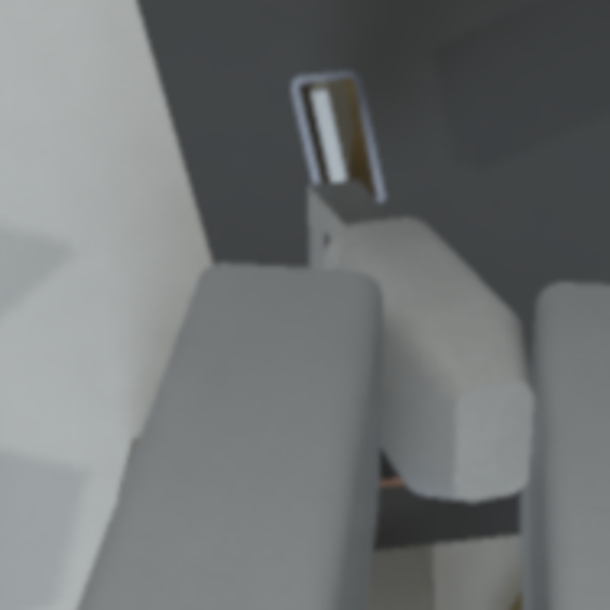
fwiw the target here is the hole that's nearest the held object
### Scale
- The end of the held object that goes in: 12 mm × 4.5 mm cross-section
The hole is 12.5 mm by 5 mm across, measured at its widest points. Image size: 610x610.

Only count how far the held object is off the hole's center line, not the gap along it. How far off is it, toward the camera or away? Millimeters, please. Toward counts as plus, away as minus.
-2.8 mm

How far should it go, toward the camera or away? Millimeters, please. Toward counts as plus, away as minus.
+2.8 mm

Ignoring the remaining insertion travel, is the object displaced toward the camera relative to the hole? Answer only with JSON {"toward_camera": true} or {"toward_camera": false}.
{"toward_camera": false}

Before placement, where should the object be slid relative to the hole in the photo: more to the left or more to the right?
It should be slid more to the left.

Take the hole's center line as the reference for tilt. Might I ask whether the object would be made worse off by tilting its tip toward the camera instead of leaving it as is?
No

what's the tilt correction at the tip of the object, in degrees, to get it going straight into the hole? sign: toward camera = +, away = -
+14°

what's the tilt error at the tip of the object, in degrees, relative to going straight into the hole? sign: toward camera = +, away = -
-14°

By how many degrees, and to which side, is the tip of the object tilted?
19° to the left

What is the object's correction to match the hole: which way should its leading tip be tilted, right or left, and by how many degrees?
Right, 19 degrees

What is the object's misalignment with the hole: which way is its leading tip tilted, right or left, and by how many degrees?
Left, 19 degrees

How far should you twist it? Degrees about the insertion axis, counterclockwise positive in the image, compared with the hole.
+11
